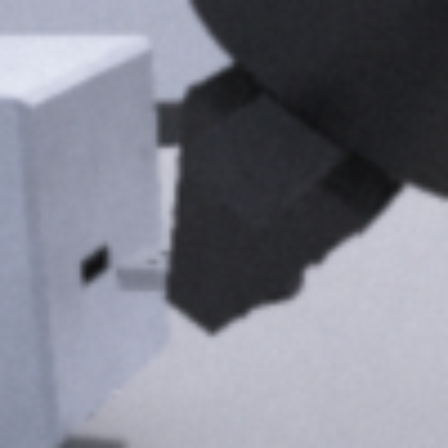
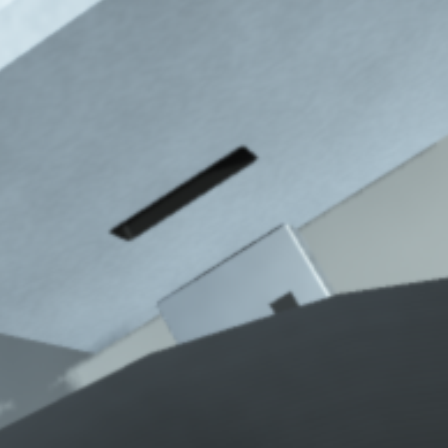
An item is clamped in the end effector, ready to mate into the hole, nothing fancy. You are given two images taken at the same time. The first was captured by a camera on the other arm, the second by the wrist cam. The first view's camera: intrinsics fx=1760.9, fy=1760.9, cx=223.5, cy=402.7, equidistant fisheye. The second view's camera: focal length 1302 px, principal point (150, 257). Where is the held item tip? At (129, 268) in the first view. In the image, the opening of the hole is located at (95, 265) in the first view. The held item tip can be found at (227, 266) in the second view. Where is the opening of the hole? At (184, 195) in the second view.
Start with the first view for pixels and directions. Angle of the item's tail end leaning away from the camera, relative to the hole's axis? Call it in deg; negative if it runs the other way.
0
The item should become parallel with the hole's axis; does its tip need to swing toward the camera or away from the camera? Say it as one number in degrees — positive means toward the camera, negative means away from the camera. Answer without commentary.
0
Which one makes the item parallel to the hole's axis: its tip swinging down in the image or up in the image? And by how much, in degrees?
0°
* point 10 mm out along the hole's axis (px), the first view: (146, 267)
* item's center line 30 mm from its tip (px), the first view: (288, 277)
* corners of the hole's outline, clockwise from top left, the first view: (80, 261), (108, 241), (110, 268), (82, 289)
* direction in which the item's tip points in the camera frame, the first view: [-0.94, -0.08, 0.33]
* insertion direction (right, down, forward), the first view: [-0.94, -0.08, 0.33]
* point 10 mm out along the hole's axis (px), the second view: (245, 302)
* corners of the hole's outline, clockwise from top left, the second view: (106, 231), (243, 144), (259, 158), (129, 242)
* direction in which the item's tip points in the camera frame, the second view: [-0.46, -0.84, 0.29]
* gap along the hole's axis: 6.7 mm
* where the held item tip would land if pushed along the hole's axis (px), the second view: (186, 194)
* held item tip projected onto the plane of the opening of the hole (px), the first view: (95, 266)
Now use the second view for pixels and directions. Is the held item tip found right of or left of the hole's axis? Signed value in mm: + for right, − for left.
0.2
